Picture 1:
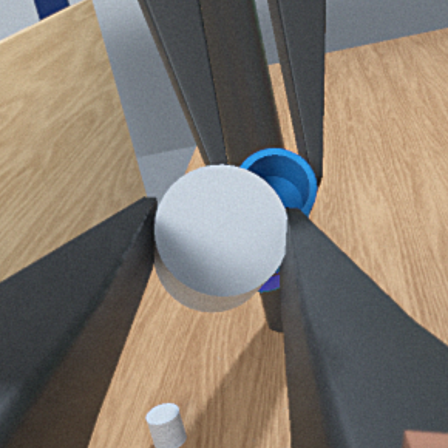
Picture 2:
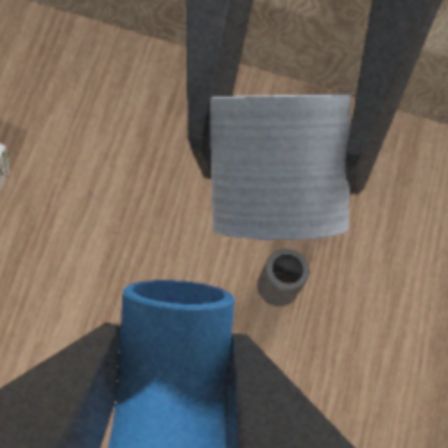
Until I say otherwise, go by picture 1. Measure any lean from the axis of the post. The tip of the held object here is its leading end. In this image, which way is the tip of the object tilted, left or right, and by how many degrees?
Left, 6 degrees

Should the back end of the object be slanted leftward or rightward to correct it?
It should be slanted leftward.

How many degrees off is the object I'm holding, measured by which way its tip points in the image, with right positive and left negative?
-6°

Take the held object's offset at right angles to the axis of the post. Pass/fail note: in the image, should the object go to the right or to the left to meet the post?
To the right

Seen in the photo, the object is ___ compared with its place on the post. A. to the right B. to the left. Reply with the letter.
B

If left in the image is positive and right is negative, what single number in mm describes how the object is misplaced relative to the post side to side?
+14.6 mm

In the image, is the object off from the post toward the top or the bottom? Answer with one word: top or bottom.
bottom

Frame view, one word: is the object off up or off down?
down
